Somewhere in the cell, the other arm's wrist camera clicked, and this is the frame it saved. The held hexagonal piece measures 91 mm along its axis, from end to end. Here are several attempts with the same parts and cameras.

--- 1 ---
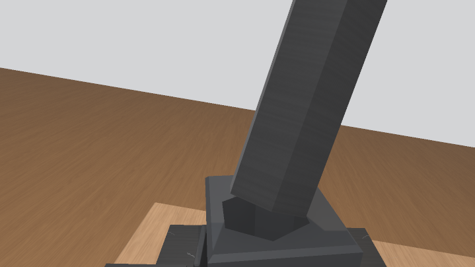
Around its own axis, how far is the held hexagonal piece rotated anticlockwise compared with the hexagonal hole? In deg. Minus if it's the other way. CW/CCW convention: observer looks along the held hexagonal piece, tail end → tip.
-8
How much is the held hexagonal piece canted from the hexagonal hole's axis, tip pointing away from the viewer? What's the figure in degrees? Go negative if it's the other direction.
-21
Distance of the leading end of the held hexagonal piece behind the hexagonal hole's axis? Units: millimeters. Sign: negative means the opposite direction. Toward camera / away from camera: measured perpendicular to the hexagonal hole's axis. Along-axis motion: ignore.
-2.1

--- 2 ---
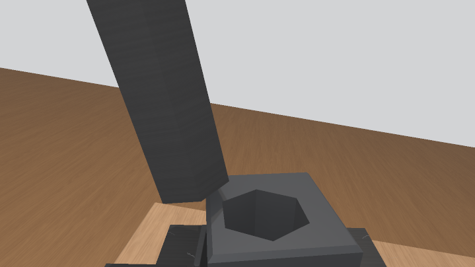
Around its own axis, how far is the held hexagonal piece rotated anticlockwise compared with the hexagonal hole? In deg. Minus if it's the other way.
13
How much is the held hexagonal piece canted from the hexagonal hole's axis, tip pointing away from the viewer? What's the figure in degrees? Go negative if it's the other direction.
1
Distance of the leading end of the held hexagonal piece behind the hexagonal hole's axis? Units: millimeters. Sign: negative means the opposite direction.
9.9

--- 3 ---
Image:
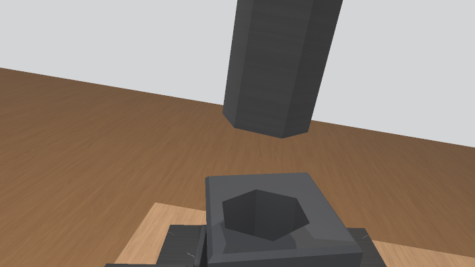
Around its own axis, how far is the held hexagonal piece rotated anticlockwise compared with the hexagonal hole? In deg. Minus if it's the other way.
10
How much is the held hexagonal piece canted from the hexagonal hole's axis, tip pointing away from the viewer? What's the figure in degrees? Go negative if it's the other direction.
-1
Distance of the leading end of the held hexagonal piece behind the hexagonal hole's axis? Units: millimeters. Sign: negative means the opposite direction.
5.2

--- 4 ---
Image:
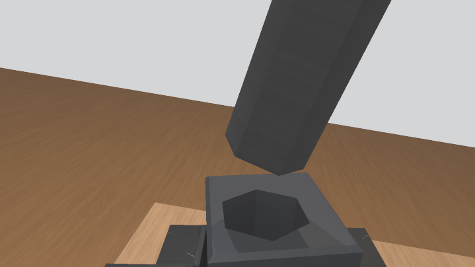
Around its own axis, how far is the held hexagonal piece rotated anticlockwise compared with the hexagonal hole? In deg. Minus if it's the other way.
9
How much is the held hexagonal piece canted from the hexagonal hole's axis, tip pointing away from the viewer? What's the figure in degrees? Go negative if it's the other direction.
2
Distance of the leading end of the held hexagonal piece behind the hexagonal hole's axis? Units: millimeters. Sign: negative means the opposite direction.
3.7

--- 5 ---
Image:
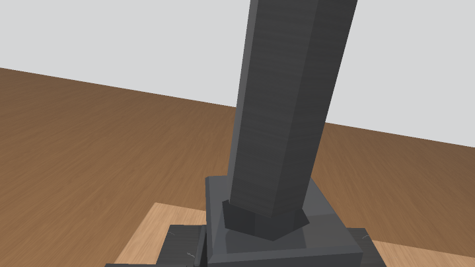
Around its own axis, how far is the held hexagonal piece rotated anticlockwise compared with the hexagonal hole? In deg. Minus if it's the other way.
0
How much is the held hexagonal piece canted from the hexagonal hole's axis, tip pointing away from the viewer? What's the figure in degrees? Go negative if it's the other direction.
-1
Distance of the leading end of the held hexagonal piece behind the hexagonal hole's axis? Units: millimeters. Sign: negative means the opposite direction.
2.2
